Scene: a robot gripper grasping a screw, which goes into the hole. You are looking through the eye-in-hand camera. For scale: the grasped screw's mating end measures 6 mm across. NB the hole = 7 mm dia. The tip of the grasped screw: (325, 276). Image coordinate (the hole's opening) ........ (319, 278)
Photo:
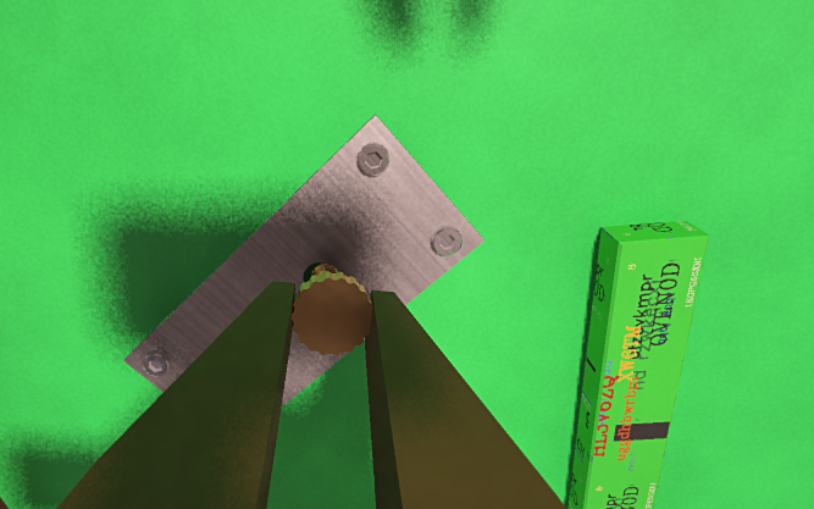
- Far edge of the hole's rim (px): (318, 293)
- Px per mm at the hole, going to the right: 4.8
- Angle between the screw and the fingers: 6 deg
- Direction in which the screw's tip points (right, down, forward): [-0.07, -0.39, 0.92]

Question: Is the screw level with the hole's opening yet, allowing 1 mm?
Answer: Yes
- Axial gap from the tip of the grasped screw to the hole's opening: 0 mm
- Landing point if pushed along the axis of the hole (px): (325, 276)

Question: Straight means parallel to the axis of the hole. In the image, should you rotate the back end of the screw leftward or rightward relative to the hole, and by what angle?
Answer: Leftward, 4°

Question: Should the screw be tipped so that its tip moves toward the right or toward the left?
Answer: Its tip should move toward the right.

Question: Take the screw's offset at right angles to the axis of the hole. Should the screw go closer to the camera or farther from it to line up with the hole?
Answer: Farther

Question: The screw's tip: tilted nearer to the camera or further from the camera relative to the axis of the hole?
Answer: Further
